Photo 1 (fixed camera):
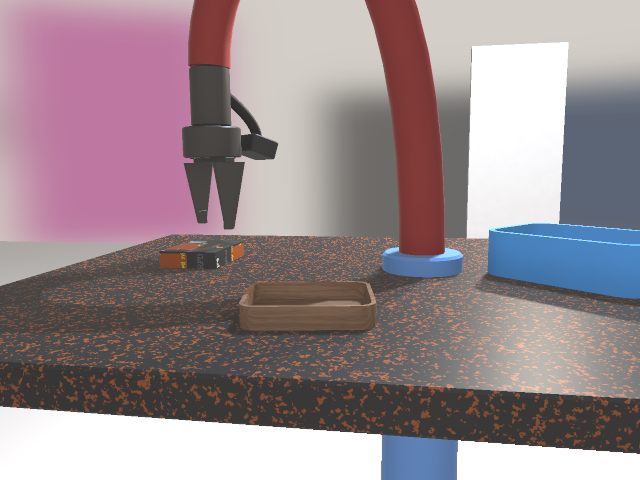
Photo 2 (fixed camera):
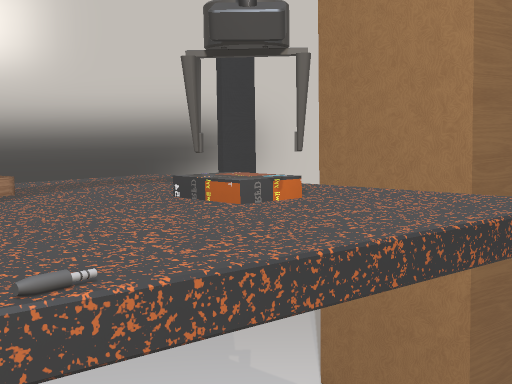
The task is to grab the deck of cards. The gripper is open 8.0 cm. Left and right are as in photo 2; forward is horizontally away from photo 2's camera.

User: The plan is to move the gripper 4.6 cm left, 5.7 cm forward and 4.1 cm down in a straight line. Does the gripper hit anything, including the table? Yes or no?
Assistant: Yes
